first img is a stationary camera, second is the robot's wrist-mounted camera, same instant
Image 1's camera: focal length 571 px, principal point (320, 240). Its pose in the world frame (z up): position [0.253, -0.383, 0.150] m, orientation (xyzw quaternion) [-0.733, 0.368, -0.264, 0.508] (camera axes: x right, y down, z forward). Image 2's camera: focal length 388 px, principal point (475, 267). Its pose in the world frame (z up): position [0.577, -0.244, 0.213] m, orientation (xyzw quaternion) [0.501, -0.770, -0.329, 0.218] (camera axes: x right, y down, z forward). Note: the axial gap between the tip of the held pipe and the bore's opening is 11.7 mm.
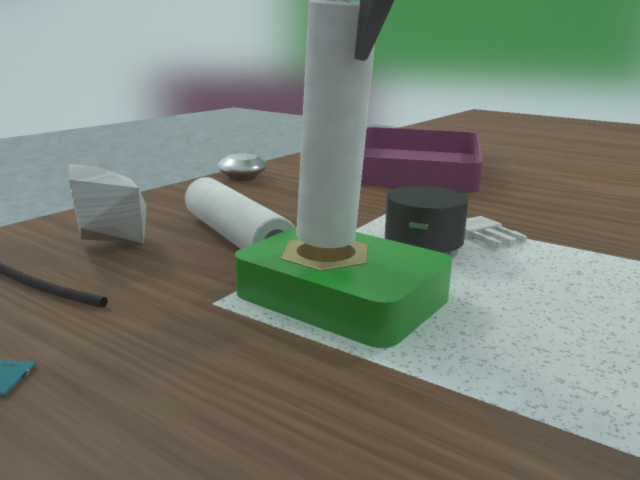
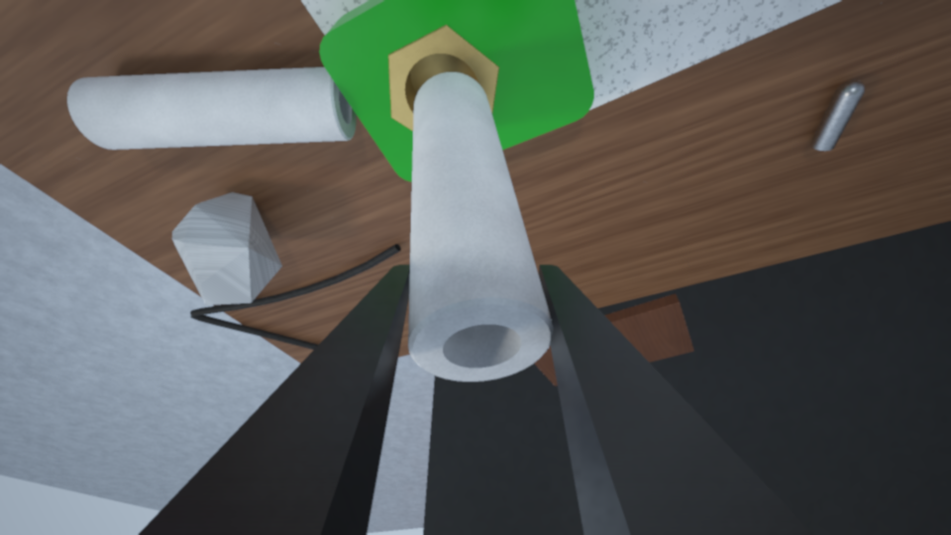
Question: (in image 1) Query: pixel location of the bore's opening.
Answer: (326, 250)

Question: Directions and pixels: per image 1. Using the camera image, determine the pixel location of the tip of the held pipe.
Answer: (325, 235)

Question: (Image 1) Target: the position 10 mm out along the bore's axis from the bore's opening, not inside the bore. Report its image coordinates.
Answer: (326, 234)

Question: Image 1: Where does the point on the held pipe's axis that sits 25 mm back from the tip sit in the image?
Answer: (329, 194)

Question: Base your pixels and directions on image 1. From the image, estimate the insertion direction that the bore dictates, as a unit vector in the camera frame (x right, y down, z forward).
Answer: [-0.01, 0.94, 0.34]

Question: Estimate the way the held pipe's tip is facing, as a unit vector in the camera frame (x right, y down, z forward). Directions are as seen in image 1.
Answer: [-0.07, 0.91, 0.42]

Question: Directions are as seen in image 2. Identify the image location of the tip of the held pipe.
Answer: (451, 111)

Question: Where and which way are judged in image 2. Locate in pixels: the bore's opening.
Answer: (442, 94)

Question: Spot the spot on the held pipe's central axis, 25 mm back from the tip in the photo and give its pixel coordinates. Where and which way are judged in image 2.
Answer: (455, 138)

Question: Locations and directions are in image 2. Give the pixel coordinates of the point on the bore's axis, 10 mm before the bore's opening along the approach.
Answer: (441, 103)

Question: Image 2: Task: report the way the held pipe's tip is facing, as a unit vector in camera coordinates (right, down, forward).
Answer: [-0.10, -0.72, 0.69]

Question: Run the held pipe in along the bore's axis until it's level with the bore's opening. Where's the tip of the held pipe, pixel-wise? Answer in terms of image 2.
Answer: (452, 100)

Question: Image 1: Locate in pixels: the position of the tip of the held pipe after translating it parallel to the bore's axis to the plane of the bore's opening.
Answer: (325, 254)

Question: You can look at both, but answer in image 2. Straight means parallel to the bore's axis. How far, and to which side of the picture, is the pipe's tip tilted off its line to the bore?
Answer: 5° to the left

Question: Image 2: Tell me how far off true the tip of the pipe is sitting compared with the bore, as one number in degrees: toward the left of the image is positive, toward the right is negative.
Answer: 5°

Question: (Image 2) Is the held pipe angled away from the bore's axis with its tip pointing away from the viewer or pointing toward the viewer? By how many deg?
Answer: Away, 1°

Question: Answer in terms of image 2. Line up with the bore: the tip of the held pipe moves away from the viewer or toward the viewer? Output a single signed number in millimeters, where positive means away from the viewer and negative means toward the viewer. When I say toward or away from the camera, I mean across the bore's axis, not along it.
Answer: -2.4

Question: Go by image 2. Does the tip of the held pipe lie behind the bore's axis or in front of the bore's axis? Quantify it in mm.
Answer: Behind, 2.4 mm

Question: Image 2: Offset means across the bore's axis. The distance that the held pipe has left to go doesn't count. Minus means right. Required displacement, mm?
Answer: 5.0 mm

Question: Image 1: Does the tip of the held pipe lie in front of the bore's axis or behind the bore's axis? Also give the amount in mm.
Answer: In front, 5.5 mm

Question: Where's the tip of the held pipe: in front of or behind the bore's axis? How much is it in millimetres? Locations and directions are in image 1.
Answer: In front, 5.5 mm
